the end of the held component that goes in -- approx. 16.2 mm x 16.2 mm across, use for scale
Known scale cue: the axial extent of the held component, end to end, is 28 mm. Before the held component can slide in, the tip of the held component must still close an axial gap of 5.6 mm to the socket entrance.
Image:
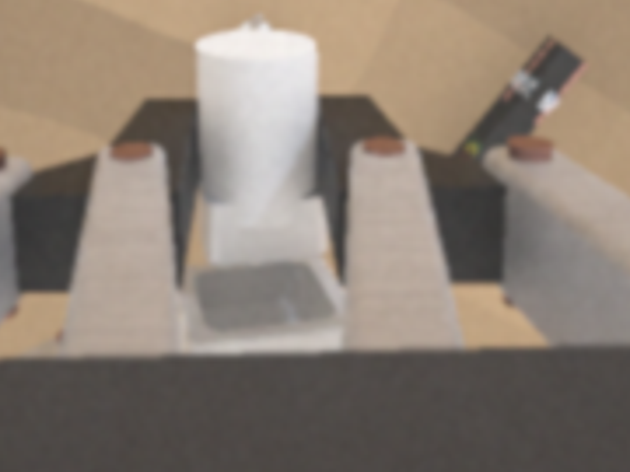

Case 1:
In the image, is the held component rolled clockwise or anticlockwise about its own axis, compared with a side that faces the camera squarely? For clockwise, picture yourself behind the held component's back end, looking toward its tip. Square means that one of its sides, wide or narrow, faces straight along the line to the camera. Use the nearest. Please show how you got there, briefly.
Across its tip, its midline runs from (204, 243) to (314, 235)
Square to the camera, that would run from (204, 240) to (315, 238)
So it's rolled about 8° anticlockwise
So: anticlockwise
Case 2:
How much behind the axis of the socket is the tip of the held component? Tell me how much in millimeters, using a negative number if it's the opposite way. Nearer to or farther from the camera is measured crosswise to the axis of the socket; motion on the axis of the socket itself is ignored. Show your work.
Tip at (259, 239), socket at (261, 293)
Gap along the axis ≈ 5.6 mm
Pushed straight in, it lands at (260, 276)
Its miss has a component of 17.2 px away from the viewer
Scale that way ≈ 3.37 px/mm
Offset = 17.2 / 3.37 = 5.1 mm
So: +5.1
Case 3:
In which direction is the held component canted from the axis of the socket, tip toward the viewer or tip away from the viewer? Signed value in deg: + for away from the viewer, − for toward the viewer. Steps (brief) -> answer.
If it were straight, the held component would be seen about 66° from end-on
It's seen about 66° from end-on
Its back end leans 66 - 66 = 0°
So: 0
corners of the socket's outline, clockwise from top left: (189, 272), (306, 259), (341, 316), (207, 333)
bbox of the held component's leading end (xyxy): [199, 214, 326, 268]
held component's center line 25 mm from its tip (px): (256, 64)
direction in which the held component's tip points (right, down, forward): [0.02, 0.98, 0.20]
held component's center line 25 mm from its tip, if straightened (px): (256, 64)
